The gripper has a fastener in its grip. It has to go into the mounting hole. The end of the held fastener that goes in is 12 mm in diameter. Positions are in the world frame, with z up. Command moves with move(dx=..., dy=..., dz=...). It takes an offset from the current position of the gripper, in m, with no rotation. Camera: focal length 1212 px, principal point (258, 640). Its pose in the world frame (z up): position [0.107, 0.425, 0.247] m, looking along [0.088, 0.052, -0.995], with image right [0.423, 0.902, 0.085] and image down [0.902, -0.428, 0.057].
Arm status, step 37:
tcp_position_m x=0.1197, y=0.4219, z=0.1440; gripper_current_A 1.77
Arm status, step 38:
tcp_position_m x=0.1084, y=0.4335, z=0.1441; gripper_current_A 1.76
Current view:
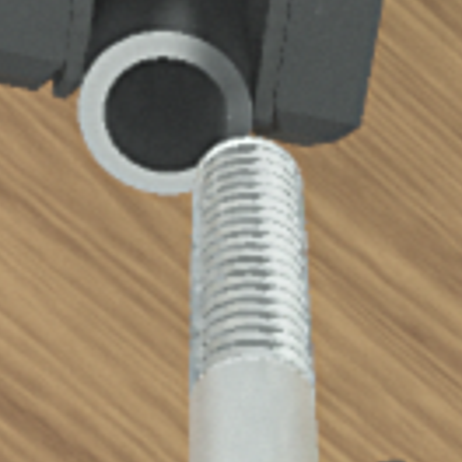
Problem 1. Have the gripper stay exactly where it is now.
move(dx=0.0000, dy=0.0000, dz=0.0000)

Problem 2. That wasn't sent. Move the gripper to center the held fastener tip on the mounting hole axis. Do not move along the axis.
move(dx=-0.0070, dy=-0.0065, dz=0.0042)
